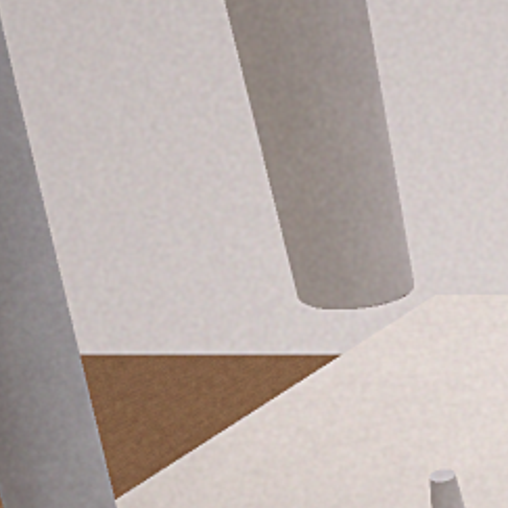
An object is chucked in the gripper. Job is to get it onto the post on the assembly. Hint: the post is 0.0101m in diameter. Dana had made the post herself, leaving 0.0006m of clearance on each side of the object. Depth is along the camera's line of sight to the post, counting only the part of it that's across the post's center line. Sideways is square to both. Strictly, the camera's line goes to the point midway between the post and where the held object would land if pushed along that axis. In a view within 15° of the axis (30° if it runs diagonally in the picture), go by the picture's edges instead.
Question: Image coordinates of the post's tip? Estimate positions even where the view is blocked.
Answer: (442, 475)
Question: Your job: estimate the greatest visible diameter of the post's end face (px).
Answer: 26
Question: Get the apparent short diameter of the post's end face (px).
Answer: 12
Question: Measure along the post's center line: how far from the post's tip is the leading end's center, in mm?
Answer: 17.7 mm
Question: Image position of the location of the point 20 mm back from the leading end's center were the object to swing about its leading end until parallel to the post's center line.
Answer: (321, 118)
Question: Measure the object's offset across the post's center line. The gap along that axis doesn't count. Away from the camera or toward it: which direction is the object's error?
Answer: Away from the camera.
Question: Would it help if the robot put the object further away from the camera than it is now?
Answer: No
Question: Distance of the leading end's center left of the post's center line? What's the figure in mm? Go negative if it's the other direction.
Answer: 5.7
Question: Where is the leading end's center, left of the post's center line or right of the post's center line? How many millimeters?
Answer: 5.7 mm left
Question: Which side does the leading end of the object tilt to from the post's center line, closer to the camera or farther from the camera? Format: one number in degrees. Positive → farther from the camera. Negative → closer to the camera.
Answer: 0.0
